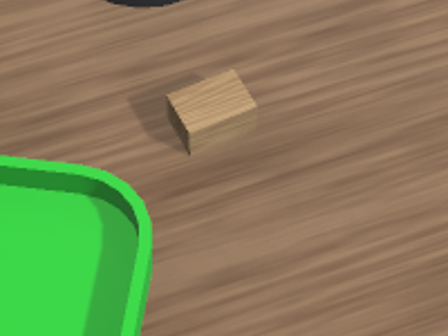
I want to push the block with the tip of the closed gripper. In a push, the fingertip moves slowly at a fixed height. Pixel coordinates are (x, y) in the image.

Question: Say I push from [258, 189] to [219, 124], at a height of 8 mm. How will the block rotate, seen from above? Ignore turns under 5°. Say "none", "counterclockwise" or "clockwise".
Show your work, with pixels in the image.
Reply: In the image, it goes mostly up.
The center of mass is at [211, 112].
The push's line passes through the center of mass.
Pushing up, through the center of mass, slides it with almost no turn.
Answer: none
